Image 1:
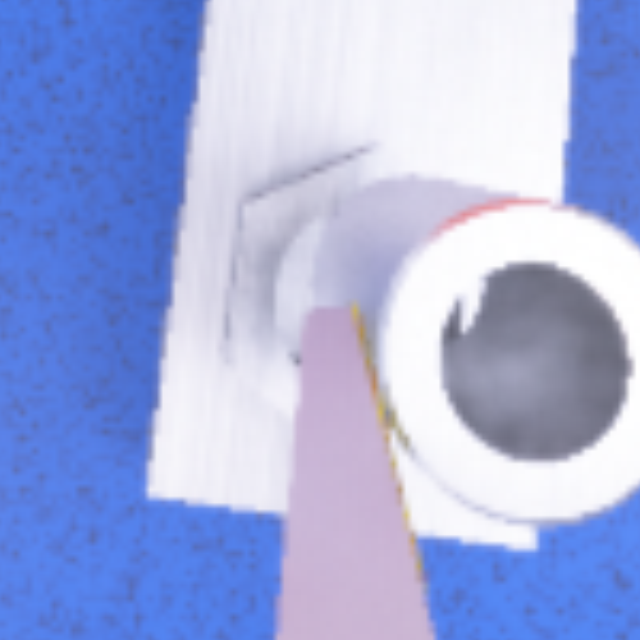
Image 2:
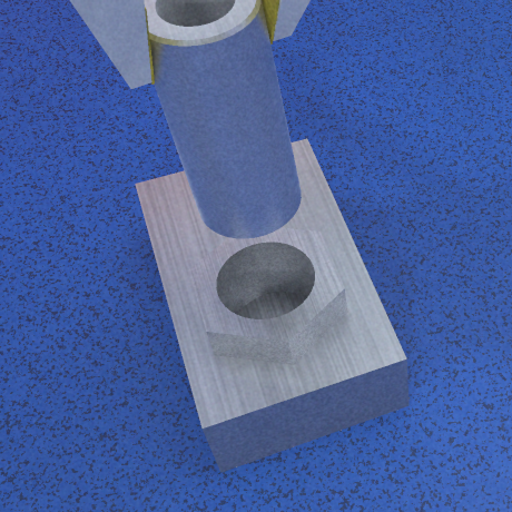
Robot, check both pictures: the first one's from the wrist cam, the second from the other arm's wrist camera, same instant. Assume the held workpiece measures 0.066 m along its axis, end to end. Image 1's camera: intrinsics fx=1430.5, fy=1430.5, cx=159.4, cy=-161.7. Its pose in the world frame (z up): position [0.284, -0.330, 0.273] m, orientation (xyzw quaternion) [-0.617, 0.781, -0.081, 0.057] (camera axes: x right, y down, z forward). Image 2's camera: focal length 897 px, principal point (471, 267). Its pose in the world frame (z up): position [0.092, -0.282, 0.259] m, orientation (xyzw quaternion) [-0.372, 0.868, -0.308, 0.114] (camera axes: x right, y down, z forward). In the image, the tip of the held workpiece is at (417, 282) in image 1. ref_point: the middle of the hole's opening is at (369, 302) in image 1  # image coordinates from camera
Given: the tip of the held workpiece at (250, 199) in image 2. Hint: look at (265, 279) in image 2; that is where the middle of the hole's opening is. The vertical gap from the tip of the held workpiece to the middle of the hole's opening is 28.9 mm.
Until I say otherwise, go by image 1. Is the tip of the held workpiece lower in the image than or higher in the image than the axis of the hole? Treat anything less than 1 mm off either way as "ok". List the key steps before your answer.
Leading end at (417, 282), hole at (369, 302)
Gap along the axis ≈ 28.9 mm
Pushed straight in, it lands at (382, 262)
Its miss has a component of 39.9 px up in the image
Scale that way ≈ 6.67 px/mm
Offset = 39.9 / 6.67 = 6.0 mm
So: higher
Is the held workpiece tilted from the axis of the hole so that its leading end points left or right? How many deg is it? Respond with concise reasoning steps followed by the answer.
Leading end at (417, 282)
50 mm back along its center line: (496, 334)
If it were straight, that would be at (508, 333)
The difference has a component of 12.1 px left
At about 9.73 px/mm, that's 12.1 / 9.73 = 1.2 mm
Its tail end leans asin(1.2 / 50) = 1° that way, so its leading end points right
So: right, 1°
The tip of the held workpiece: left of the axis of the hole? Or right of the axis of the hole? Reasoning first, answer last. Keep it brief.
Leading end at (417, 282), hole at (369, 302)
Gap along the axis ≈ 28.9 mm
Pushed straight in, it lands at (382, 262)
Its miss has a component of 14.7 px right
Scale that way ≈ 6.39 px/mm
Offset = 14.7 / 6.39 = 2.3 mm
So: right
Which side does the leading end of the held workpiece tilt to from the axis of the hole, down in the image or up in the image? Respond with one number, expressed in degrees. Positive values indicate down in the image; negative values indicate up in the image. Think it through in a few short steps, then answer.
Leading end at (417, 282)
50 mm back along its center line: (496, 334)
If it were straight, that would be at (508, 333)
The difference has a component of 0.9 px down in the image
At about 10.24 px/mm, that's 0.9 / 10.24 = 0.1 mm
Its tail end leans asin(0.1 / 50) = 0° that way
So: 0
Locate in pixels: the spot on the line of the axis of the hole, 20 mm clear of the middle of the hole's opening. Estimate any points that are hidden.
(390, 319)
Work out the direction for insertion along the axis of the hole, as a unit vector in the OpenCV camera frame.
[-0.01, 0.20, 0.98]
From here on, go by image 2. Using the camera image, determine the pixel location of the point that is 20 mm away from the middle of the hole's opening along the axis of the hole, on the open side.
(255, 236)
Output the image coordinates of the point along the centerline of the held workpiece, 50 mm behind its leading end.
(211, 59)
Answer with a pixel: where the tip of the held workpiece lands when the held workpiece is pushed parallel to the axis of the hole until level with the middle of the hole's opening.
(265, 263)
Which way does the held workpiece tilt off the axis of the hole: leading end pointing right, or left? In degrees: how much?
right, 1°
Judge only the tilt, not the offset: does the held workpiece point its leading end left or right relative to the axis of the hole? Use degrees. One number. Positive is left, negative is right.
-1
